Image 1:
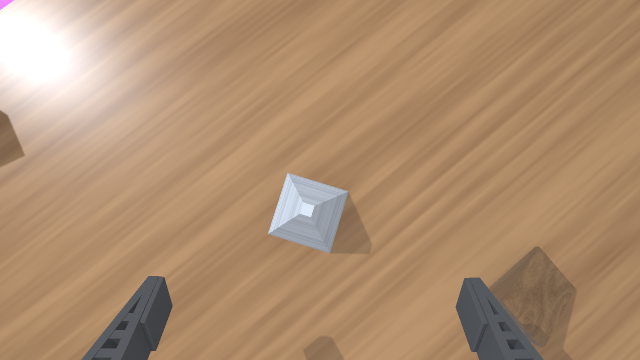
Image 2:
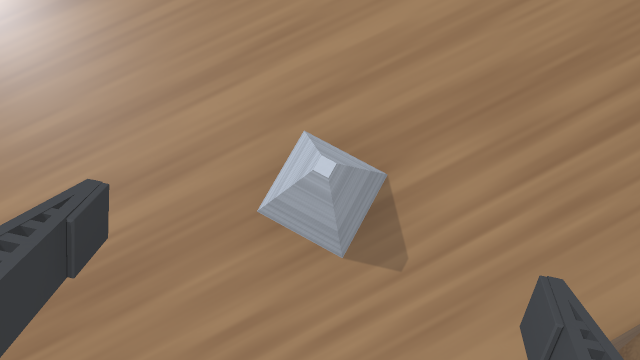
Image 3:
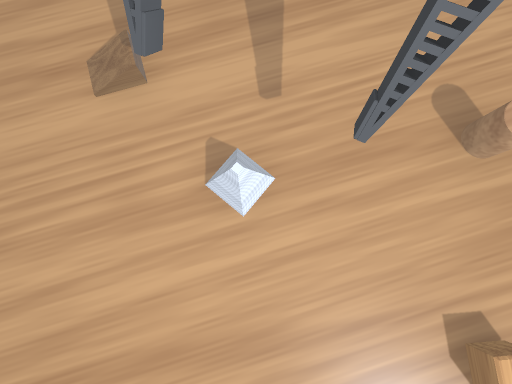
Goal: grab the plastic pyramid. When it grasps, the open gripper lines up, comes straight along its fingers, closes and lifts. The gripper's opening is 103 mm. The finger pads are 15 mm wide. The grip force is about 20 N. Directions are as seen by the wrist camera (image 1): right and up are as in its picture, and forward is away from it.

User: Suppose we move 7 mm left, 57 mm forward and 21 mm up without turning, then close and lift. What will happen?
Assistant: It's held firmly, and lifts cleanly.

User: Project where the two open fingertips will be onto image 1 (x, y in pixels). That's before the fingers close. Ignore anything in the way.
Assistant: (198, 216) and (405, 217)

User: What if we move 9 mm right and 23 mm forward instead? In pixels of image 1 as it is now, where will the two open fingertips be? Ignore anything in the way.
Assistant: (211, 275) and (461, 277)

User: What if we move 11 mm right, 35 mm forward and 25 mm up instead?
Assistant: (223, 212) and (456, 214)

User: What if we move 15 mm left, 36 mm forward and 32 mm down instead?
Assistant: (165, 339) and (396, 340)

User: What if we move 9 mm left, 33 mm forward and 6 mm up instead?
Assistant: (177, 256) and (412, 257)

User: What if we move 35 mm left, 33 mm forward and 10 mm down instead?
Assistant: (116, 293) and (352, 294)

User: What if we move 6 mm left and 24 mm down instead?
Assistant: (153, 358) and (443, 359)
